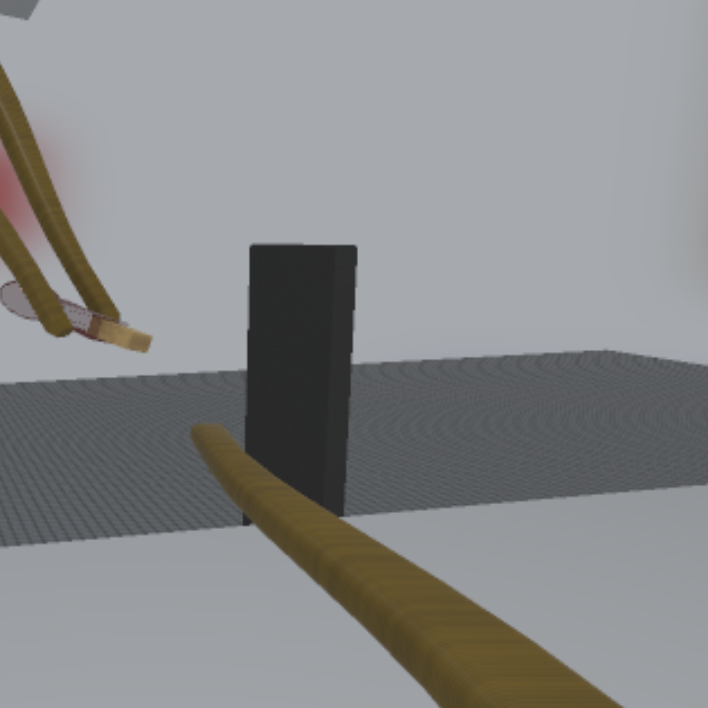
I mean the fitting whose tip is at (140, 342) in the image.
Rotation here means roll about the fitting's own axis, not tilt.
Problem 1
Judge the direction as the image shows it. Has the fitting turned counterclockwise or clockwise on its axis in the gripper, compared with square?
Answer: Clockwise
